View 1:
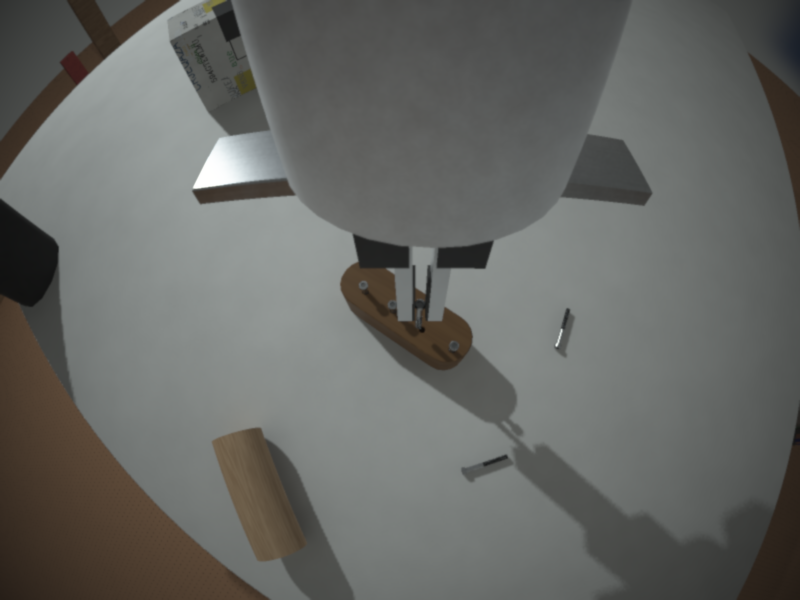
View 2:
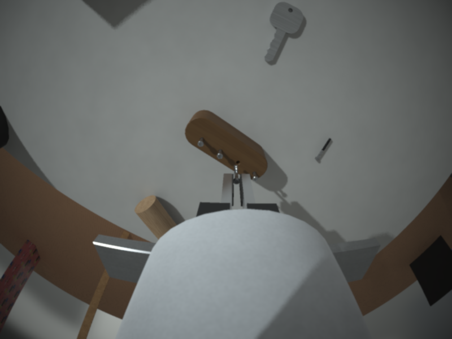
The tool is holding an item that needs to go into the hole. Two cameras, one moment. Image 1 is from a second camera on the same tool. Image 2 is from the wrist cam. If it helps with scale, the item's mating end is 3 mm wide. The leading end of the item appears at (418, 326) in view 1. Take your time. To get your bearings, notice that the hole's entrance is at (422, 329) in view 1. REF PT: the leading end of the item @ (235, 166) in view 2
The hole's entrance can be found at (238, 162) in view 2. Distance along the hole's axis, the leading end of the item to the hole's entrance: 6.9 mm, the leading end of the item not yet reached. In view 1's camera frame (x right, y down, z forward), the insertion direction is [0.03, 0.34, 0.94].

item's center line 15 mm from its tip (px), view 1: (419, 314)
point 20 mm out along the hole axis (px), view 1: (423, 318)
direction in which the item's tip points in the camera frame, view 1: [0.02, 0.43, 0.90]
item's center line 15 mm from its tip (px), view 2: (236, 174)
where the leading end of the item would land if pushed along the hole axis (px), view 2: (235, 162)
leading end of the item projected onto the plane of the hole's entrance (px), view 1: (418, 329)
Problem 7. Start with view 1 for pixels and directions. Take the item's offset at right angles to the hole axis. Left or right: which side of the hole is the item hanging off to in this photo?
left
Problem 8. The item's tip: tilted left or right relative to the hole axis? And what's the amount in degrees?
0°
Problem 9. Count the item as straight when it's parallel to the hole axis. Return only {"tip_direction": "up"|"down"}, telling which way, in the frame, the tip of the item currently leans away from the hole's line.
{"tip_direction": "down"}
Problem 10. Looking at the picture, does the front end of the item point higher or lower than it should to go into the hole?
lower
